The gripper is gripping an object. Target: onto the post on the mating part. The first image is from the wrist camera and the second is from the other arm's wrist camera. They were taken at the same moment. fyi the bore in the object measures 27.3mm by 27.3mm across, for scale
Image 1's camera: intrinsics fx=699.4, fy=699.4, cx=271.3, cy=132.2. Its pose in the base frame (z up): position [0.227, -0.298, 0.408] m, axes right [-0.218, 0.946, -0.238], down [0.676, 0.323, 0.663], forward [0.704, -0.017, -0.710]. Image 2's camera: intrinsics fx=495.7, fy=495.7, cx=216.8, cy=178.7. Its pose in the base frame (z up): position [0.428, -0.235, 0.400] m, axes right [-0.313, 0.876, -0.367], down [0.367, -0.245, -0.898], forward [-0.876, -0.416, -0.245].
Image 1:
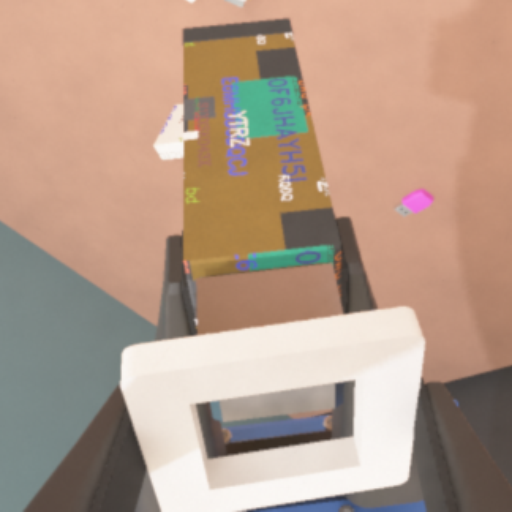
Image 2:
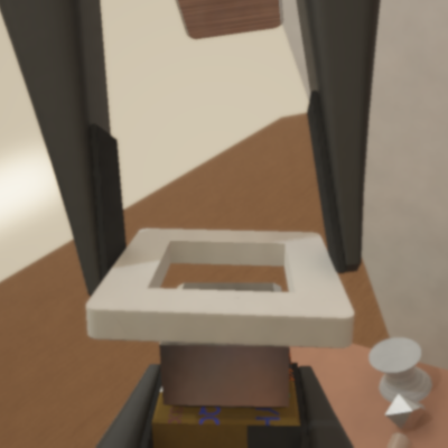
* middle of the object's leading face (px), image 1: x=277, y=407
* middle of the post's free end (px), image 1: x=276, y=384
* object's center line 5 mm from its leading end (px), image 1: x=281, y=434
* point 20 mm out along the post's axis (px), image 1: x=290, y=502
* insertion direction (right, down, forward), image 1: [-0.10, -0.63, 0.77]
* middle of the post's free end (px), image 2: x=226, y=304
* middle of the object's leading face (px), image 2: x=224, y=288
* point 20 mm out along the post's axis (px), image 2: x=223, y=216
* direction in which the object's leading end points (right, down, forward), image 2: [0.00, 0.98, 0.20]
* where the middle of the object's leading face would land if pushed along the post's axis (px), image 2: x=224, y=305
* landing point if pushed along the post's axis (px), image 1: x=275, y=386
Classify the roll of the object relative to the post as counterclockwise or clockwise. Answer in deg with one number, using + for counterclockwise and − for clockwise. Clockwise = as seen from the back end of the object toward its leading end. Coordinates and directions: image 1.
0
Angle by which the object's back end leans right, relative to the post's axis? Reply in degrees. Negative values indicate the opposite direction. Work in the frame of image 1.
2
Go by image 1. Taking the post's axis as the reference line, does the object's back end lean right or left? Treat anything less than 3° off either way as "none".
none
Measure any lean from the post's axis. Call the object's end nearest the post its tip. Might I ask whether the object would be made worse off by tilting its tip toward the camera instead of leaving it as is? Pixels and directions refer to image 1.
No
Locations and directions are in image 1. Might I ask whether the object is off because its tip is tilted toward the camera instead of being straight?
No
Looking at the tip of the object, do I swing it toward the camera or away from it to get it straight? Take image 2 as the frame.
Away
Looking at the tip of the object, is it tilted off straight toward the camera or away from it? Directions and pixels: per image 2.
Toward
